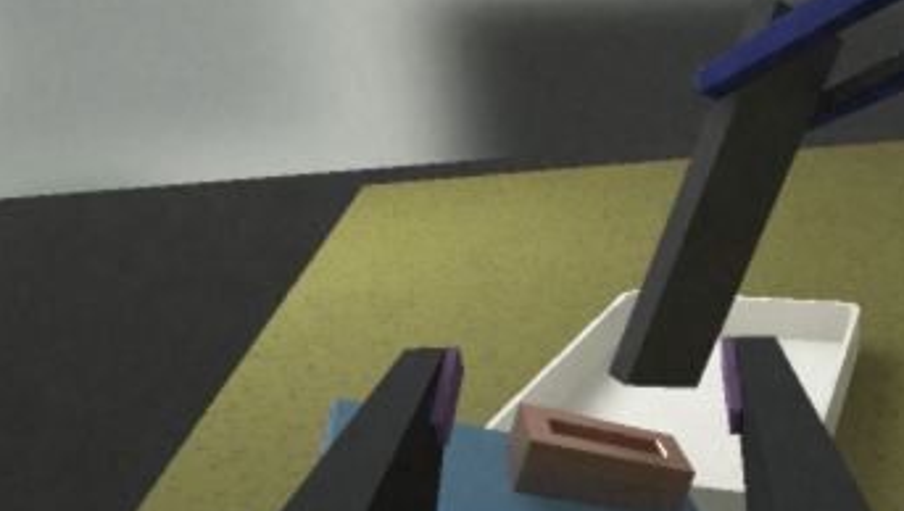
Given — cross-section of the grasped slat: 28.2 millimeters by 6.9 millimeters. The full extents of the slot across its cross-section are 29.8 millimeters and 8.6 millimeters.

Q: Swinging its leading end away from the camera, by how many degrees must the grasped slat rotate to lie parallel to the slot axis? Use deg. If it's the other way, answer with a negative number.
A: 1

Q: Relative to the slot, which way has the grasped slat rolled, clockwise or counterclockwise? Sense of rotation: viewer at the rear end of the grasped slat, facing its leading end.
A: Counterclockwise

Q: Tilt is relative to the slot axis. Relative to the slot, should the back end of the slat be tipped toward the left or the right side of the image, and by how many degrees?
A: Toward the left side, 2 degrees

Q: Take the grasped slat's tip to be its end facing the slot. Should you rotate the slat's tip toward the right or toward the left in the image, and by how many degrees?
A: Toward the right, 2°

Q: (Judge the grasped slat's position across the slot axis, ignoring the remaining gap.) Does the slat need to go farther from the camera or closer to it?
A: Closer to the camera, by 16.7 mm.

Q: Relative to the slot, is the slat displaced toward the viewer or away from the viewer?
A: Away from the viewer

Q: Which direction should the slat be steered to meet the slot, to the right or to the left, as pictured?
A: It should be steered to the left.

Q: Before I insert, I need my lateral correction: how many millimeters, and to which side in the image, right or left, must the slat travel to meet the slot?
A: 6.4 mm, left
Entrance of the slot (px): [607, 437]
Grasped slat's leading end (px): [653, 382]
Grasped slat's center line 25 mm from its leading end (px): [689, 294]
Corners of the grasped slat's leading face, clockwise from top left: [607, 373], [679, 377], [696, 389], [624, 386]
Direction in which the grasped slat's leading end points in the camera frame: [-0.36, 0.89, 0.27]
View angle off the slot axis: 68 degrees
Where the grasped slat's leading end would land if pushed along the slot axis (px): [638, 423]
